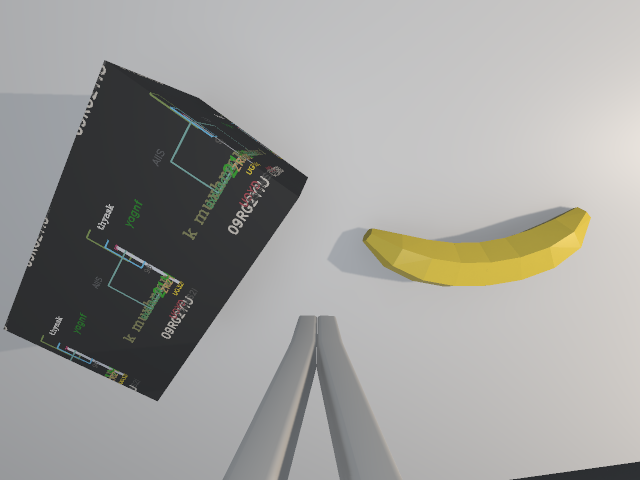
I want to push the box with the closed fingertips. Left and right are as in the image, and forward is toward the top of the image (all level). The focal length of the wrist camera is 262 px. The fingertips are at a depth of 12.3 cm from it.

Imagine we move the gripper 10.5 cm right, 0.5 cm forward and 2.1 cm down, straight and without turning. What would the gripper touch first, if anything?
Nothing

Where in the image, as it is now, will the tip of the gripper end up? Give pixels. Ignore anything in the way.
(514, 297)
